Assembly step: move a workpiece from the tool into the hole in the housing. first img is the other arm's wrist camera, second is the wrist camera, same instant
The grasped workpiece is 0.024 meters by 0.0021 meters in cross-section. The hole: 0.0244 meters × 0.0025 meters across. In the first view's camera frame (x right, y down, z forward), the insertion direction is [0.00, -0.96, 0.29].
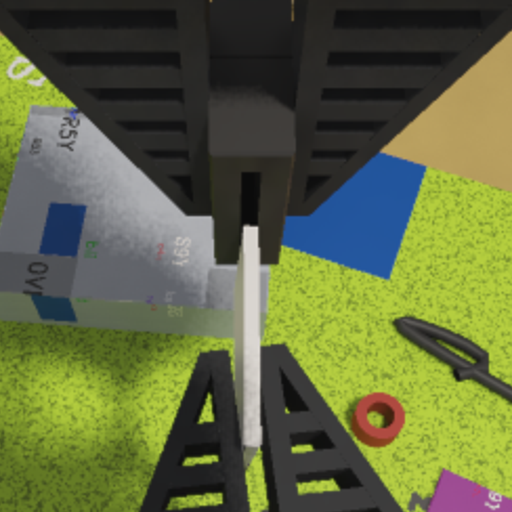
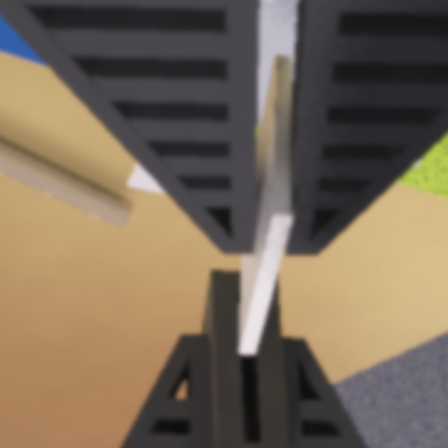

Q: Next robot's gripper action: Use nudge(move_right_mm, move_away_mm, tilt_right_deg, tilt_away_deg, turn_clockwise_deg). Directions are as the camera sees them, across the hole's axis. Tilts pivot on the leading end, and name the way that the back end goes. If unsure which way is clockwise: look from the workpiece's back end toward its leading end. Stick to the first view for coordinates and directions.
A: nudge(0.7, -13.5, 0, 0, -3)
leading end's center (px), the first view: [244, 260]
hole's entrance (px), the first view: [249, 219]
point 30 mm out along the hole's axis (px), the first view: [250, 427]
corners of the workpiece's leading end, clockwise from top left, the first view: [243, 225], [258, 225], [245, 289], [233, 289]
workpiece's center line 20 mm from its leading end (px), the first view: [245, 381]
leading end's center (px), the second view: [248, 283]
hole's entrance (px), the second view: [249, 364]
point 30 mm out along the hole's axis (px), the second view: [283, 240]
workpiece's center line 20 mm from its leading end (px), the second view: [267, 198]
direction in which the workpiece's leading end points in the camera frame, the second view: [-0.14, 0.38, 0.91]
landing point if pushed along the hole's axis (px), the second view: [247, 283]
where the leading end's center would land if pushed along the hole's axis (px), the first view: [244, 260]
